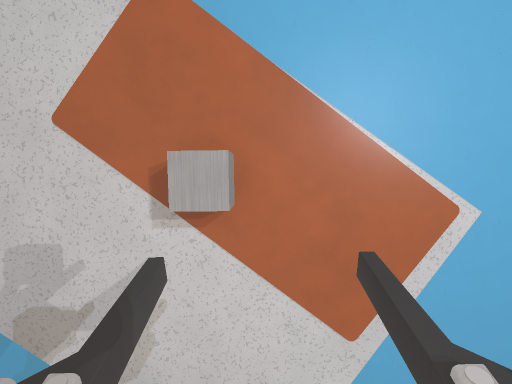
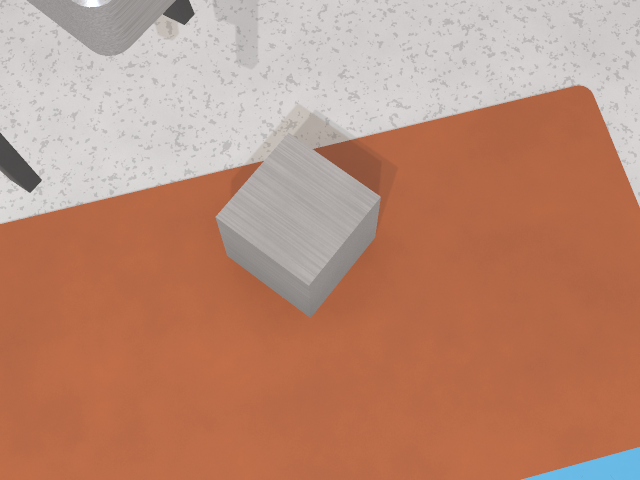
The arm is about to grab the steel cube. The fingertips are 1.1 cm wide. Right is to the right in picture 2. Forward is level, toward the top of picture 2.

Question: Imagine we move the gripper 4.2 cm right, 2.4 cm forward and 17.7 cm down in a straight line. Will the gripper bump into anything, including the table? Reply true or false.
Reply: false
